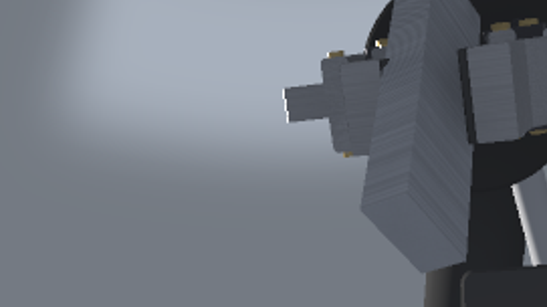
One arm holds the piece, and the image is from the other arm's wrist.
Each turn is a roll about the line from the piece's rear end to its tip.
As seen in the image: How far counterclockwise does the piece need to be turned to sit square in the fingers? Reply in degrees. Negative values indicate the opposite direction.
-18.2

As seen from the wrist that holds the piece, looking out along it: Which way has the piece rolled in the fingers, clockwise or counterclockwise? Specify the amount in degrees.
clockwise, 18.2°
